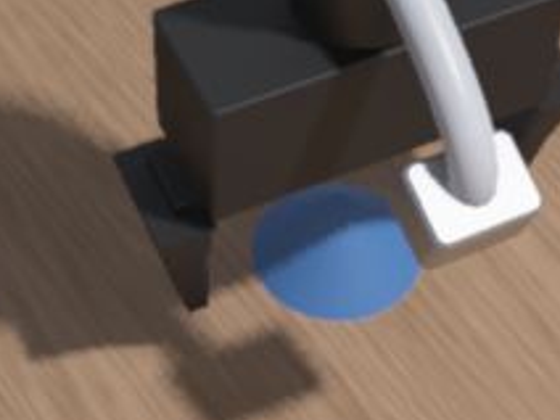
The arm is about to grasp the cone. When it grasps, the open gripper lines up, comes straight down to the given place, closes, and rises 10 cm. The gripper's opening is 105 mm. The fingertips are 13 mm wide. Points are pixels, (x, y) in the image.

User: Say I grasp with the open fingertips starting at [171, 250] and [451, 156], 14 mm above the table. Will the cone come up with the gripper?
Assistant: No.
